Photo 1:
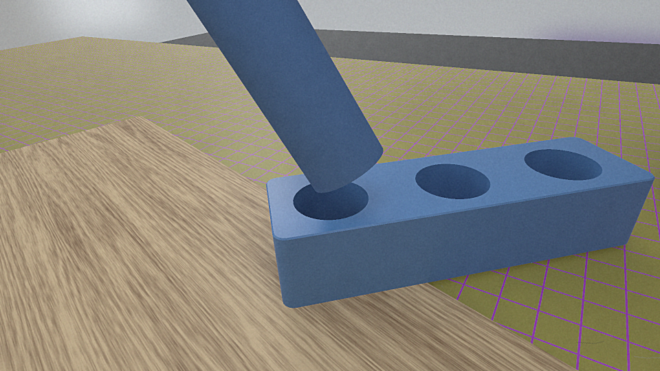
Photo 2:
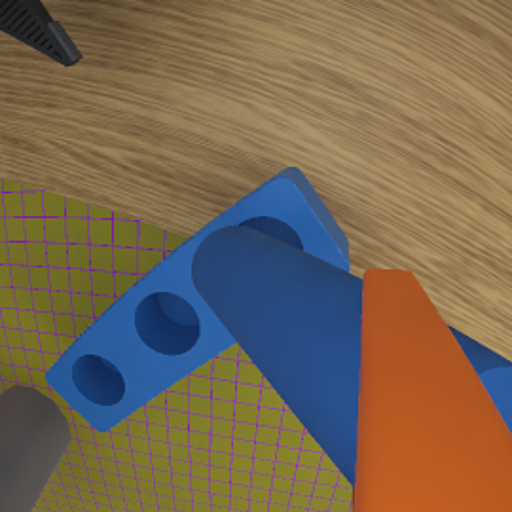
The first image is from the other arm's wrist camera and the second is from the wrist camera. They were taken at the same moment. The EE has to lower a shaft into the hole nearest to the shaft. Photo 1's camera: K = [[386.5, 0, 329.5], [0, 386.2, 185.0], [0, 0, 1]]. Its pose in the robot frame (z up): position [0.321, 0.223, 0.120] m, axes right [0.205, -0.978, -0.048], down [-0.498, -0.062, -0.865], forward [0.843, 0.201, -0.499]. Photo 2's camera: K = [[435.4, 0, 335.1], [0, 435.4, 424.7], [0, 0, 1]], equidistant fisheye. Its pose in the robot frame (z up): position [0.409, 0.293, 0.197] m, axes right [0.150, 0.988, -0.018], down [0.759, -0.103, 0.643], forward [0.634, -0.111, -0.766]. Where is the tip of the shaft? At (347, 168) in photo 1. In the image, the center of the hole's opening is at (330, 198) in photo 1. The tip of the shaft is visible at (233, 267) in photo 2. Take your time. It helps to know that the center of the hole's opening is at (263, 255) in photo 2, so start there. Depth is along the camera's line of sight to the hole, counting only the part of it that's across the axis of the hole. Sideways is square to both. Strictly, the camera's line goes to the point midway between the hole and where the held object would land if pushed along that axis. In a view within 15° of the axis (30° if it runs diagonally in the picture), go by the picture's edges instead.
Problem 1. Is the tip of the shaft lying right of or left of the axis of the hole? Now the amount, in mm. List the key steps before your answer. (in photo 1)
Leading end at (347, 168), hole at (330, 198)
Gap along the axis ≈ 15.7 mm
Pushed straight in, it lands at (348, 202)
Its miss has a component of 17.9 px right
Scale that way ≈ 2.43 px/mm
Offset = 17.9 / 2.43 = 7.4 mm
Final answer: Right, 7.4 mm
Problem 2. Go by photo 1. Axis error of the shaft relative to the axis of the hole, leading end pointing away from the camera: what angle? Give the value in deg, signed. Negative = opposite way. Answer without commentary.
-8
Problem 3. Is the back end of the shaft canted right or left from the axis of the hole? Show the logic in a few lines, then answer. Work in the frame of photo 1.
Leading end at (347, 168)
50 mm back along its center line: (275, 51)
If it were straight, that would be at (344, 30)
The difference has a component of 71.4 px left
At about 2.99 px/mm, that's 71.4 / 2.99 = 23.9 mm
Its back end leans asin(23.9 / 50) = 29° that way, so its leading end points right
Final answer: Left
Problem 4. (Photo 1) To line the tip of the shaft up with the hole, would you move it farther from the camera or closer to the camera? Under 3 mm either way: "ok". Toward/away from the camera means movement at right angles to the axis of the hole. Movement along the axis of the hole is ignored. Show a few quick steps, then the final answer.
Photo 1: leading end at (347, 168), hole at (330, 198)
Photo 2: leading end at (233, 267), hole at (263, 255)
Let g be the gap along the axis, d the offset away from photo 1's camera, and s the offset to the right in photo 1
s ≈ 7.4 mm
In photo 1 it looks 11.3 mm out along the axis: 0.85 g + 0.53 d - 0.01 s = 11.3
In photo 2 it looks -7.5 mm across the axis (right is positive): 0.78 d - 0.62 s = -7.5
Solving: g = 15.7 mm, d = -3.7 mm
Final answer: Farther
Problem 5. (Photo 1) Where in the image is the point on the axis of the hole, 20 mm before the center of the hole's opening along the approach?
(328, 154)
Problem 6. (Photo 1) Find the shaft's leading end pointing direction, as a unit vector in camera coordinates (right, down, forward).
[0.52, 0.79, 0.32]
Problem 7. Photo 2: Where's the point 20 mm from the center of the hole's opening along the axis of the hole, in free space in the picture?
(254, 272)
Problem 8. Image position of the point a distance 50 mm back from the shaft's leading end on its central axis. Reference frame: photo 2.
(286, 308)
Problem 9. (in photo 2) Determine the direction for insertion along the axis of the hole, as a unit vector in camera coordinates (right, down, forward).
[0.02, -0.64, 0.77]
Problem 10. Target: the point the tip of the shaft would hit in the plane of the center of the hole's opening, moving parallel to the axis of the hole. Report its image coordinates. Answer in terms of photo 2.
(242, 254)
